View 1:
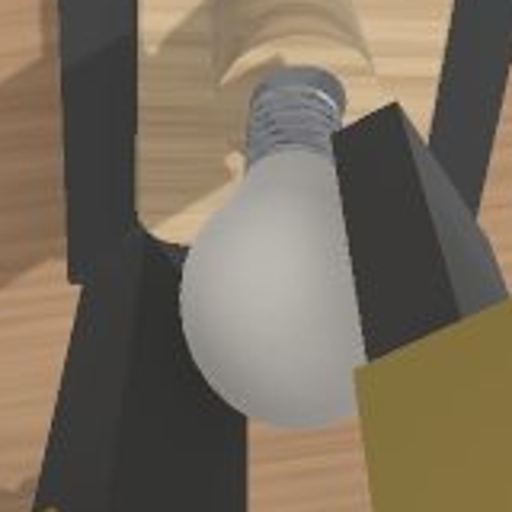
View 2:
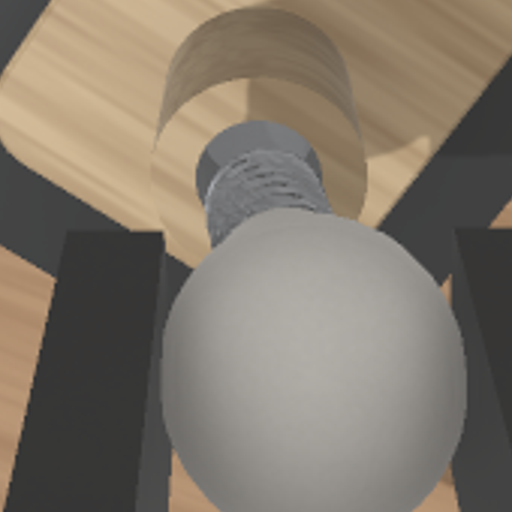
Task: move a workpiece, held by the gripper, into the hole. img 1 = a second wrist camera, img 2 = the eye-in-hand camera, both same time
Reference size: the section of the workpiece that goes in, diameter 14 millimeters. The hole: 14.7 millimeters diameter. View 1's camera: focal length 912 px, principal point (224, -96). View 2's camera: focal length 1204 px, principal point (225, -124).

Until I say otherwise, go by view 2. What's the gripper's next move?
Swing the workpiece's back end 7° left, pivoting on its leading end. Move the workpiece 0.6 mm left and 0.9 mm closer to the camera. Then push it straight in.
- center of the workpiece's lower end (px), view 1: (294, 117)
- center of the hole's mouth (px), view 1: (298, 105)
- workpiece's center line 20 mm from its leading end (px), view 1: (294, 226)
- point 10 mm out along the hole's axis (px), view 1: (306, 150)
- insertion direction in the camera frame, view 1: [-0.05, -0.43, 0.90]
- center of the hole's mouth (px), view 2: (258, 179)
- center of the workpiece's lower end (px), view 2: (264, 201)
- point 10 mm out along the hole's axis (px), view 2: (259, 223)
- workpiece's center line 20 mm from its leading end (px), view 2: (292, 303)
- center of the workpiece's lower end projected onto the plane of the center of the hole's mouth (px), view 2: (263, 186)
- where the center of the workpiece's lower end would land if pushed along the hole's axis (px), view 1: (291, 102)
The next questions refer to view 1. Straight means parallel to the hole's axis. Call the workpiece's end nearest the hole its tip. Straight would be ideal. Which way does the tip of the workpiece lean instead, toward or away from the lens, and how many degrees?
Toward the lens, 2°
